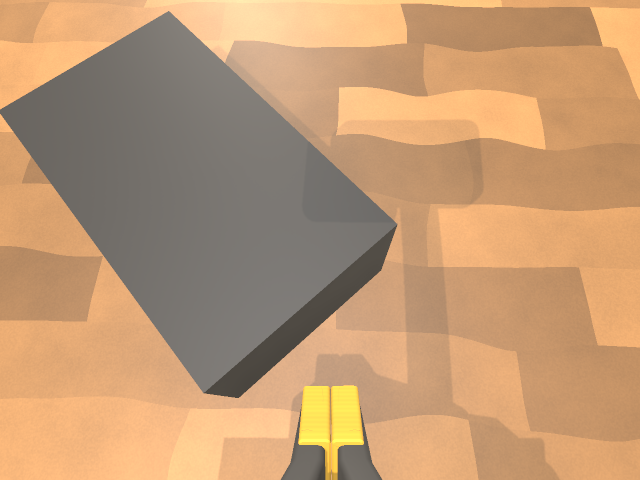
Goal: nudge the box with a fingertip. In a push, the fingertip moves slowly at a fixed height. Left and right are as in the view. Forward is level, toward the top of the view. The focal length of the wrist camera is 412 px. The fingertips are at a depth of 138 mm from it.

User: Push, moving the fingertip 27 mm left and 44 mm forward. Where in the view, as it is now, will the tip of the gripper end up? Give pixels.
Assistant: [256, 292]

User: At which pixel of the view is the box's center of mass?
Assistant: [202, 195]

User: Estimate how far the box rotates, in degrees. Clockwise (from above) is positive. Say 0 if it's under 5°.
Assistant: 0

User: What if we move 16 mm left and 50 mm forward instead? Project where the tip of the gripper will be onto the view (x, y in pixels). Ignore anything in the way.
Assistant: [287, 277]

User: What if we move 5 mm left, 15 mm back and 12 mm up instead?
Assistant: [313, 477]
